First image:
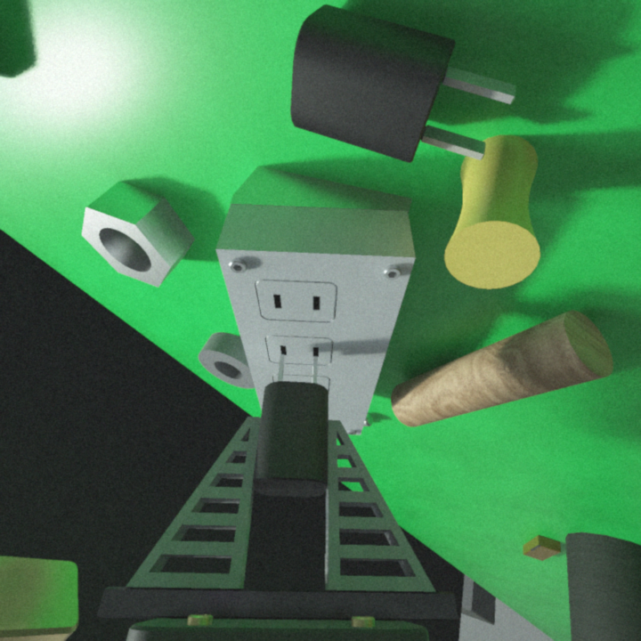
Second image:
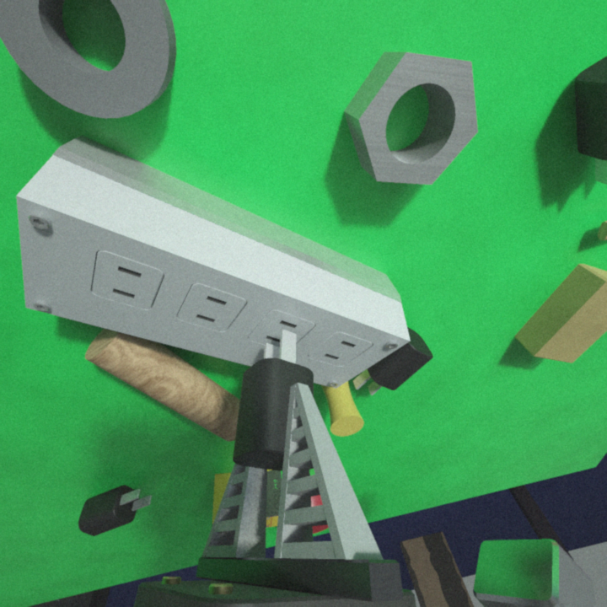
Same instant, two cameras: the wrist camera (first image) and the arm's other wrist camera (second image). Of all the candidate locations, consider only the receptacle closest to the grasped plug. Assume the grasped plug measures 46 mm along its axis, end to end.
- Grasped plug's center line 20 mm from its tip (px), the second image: (277, 385)
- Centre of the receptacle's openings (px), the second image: (280, 331)
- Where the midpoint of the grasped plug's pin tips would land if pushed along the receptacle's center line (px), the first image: (299, 351)

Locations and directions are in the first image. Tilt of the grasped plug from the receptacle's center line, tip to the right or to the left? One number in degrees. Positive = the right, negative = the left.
-1
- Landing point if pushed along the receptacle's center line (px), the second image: (280, 331)

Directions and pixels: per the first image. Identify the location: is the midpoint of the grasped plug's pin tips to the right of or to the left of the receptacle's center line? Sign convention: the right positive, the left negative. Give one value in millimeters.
0

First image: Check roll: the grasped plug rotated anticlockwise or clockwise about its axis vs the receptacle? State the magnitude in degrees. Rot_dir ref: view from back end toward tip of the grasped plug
Clockwise, 4 degrees
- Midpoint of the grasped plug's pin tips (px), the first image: (298, 358)
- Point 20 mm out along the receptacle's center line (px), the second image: (278, 376)
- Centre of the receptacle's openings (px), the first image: (299, 351)
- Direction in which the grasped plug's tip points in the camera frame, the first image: [0.02, -0.80, 0.60]
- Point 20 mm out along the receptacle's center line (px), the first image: (295, 398)
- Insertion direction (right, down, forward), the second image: [0.00, -0.78, 0.62]
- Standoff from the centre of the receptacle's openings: 3 mm
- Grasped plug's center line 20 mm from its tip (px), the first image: (295, 407)
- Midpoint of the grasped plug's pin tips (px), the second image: (280, 338)
